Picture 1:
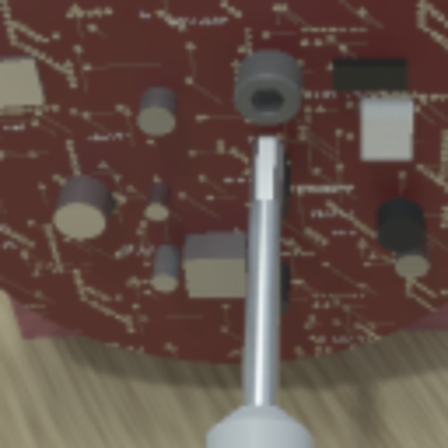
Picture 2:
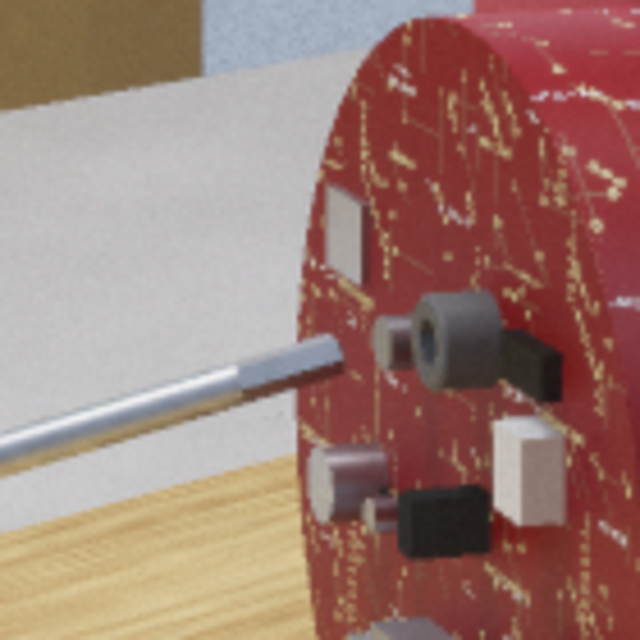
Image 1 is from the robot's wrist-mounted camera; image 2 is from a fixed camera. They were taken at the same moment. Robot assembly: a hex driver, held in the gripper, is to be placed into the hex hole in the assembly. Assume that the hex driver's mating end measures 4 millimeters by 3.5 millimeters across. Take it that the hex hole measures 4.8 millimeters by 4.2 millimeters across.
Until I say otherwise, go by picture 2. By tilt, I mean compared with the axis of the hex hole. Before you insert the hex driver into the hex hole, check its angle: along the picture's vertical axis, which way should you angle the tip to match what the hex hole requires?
Down

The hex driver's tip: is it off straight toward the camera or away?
Toward, by 3°.

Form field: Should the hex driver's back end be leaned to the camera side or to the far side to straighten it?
The back end should be leaned 3° to the camera side.
